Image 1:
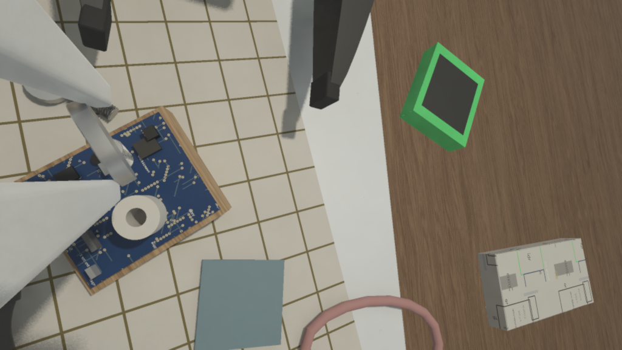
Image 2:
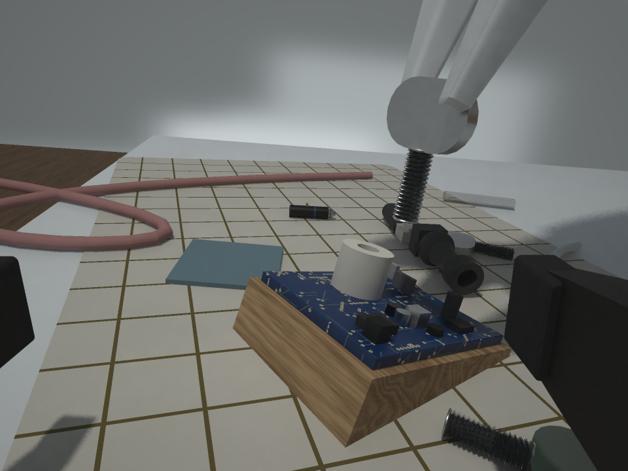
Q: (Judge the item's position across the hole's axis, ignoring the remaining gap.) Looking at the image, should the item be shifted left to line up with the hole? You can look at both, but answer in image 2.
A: Yes
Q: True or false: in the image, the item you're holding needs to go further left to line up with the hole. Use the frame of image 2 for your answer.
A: True
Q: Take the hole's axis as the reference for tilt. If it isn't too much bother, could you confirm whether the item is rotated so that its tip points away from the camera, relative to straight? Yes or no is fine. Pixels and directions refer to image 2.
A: Yes
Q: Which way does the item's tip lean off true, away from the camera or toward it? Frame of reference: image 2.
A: Away
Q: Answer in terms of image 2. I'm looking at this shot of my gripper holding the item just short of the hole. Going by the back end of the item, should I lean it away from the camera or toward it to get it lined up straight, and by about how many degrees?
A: Away from the camera, 6.1°
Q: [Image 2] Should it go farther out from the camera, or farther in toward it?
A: Farther out from the camera, 21.5 mm.
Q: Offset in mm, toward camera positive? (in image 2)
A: 21.5 mm
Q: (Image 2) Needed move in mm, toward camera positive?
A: -21.5 mm
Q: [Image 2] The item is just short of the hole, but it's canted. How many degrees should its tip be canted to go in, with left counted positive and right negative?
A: +4.6°
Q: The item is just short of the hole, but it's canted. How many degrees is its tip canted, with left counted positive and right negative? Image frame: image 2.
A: -4.6°
